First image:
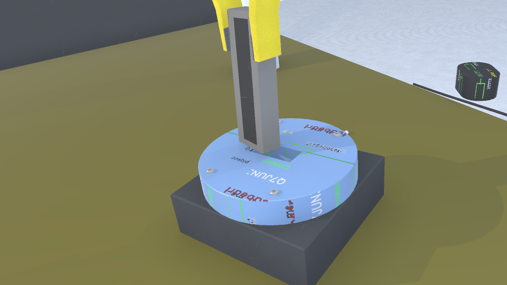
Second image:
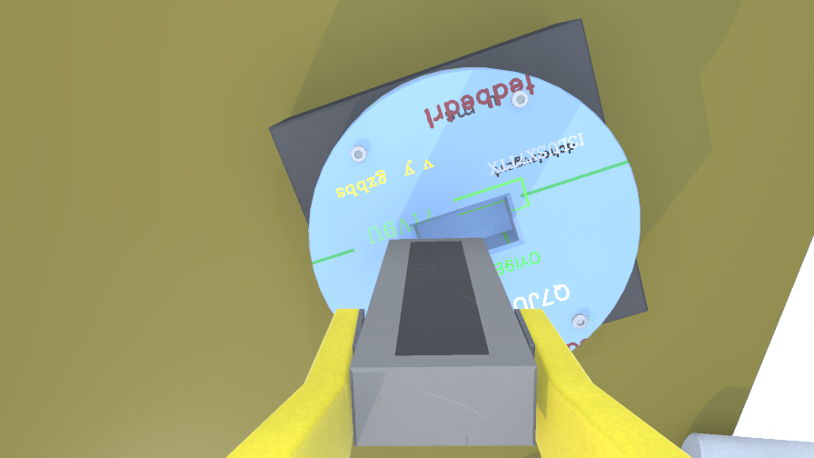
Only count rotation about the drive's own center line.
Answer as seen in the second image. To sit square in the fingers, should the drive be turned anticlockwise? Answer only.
No
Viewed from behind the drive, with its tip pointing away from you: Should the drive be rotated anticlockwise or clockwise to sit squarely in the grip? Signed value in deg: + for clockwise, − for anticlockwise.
2
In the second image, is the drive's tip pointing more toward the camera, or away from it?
Away
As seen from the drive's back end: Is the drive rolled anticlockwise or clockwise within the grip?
Anticlockwise
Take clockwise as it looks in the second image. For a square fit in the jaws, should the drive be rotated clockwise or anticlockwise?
Clockwise
